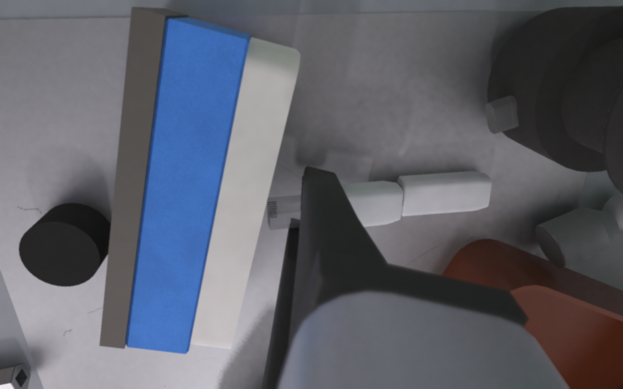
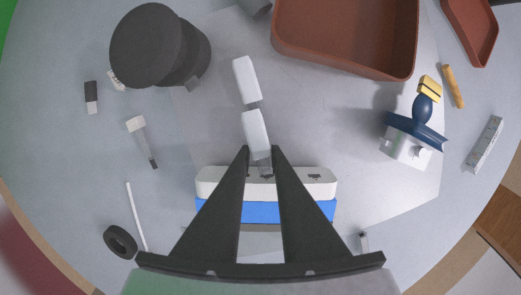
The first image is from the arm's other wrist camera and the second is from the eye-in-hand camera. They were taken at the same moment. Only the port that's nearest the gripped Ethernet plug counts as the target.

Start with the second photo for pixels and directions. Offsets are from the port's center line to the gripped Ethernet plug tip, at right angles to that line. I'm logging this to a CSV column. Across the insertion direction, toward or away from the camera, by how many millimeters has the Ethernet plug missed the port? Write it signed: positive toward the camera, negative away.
1
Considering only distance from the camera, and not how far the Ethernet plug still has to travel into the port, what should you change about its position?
Move it farther from the camera
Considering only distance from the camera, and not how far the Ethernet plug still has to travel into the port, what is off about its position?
It is too close to the camera
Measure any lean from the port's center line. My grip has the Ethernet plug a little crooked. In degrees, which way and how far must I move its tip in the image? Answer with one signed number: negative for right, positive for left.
15°
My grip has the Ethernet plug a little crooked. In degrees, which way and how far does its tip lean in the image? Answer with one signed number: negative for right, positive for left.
-15°
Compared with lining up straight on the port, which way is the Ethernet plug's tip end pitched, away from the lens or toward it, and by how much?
Toward the lens, 7°
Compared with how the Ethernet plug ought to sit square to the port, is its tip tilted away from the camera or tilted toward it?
Toward it
